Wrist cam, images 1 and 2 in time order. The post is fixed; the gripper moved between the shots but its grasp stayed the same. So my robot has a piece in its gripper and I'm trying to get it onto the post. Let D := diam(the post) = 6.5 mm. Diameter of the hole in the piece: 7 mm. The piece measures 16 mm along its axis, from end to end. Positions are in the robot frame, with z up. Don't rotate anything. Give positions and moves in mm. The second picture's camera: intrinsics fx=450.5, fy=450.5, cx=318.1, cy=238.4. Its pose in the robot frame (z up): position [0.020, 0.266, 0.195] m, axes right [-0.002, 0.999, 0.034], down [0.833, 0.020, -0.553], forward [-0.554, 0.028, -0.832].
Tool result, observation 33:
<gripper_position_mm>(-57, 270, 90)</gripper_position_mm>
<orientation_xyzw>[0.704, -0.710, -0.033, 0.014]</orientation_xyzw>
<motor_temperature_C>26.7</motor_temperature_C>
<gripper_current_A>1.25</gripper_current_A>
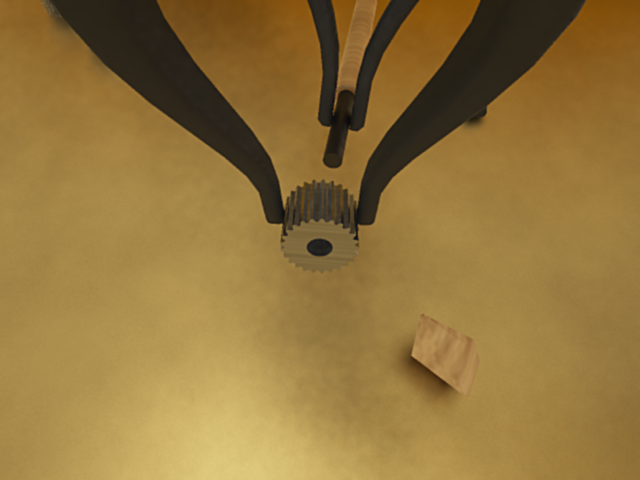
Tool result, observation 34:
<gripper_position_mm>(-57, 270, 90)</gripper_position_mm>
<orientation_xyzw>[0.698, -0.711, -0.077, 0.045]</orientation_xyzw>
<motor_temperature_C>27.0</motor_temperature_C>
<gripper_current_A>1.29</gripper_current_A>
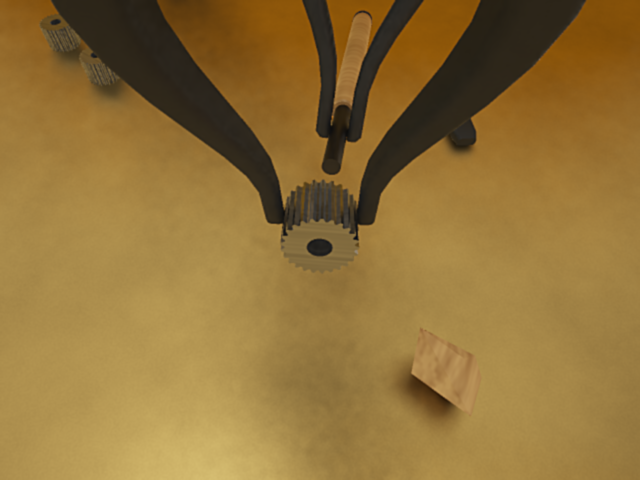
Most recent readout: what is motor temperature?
27.0 C
